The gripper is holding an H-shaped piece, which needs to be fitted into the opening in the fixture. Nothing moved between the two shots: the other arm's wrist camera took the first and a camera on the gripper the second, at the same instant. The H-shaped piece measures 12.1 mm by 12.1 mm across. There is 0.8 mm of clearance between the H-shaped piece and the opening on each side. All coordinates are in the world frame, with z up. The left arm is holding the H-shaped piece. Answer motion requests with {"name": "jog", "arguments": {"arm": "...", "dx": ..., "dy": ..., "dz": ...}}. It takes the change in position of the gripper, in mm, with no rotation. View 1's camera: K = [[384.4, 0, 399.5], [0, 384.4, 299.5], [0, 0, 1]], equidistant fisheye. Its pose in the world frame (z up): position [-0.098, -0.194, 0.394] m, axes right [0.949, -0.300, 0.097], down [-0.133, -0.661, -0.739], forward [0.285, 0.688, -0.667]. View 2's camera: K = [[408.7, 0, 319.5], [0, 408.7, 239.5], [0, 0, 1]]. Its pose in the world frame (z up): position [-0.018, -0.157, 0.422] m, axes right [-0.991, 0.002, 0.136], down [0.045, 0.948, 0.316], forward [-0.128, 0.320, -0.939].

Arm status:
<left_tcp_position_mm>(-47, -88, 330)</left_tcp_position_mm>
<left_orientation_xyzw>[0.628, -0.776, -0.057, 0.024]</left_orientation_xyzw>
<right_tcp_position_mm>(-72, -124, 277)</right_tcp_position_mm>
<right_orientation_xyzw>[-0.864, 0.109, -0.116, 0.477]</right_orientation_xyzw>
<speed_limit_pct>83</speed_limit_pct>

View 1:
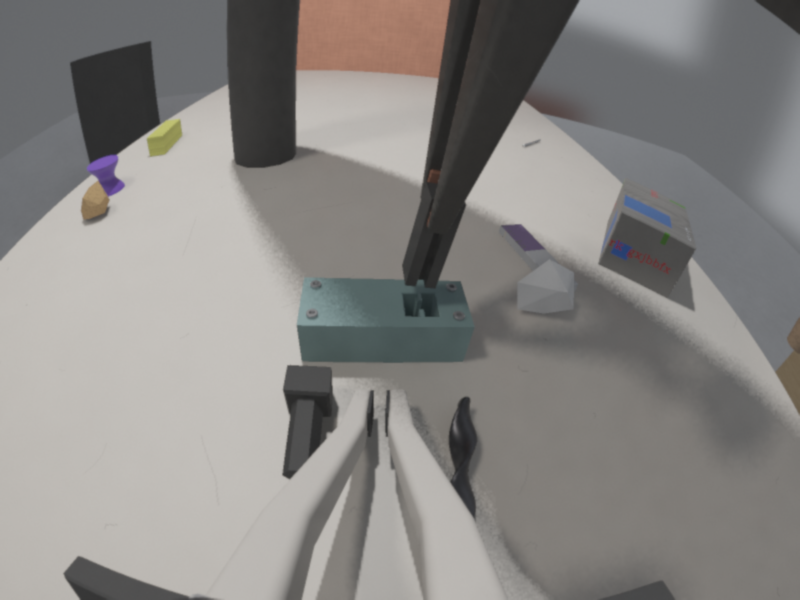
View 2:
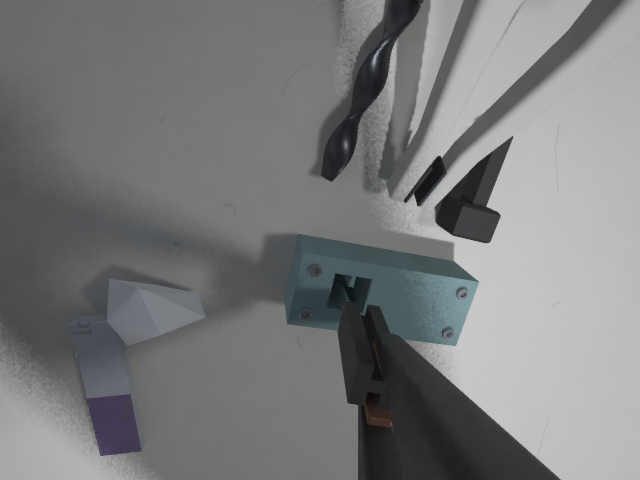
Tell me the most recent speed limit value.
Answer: 83%
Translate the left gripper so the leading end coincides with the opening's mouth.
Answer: {"name": "jog", "arguments": {"arm": "left", "dx": 1, "dy": -4, "dz": -11}}
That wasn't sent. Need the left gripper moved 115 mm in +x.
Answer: {"name": "jog", "arguments": {"arm": "left", "dx": 115, "dy": 0, "dz": 0}}
